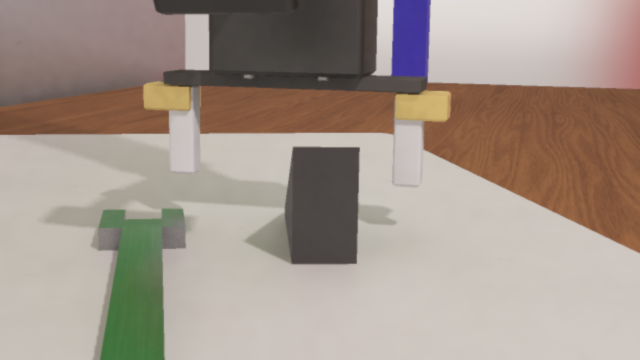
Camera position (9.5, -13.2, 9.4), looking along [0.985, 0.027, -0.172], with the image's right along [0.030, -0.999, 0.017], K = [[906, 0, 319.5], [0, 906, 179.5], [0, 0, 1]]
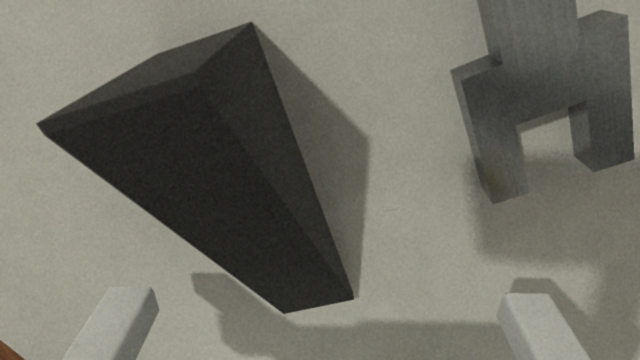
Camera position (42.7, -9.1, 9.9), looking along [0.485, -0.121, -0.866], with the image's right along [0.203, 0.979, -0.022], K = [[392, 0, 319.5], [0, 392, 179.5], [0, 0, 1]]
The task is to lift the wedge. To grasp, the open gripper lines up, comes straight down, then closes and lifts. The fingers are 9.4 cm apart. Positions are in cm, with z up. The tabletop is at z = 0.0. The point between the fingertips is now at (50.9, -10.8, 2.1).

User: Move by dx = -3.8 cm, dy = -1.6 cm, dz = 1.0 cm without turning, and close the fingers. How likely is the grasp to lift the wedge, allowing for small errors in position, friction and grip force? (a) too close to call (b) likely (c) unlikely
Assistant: c
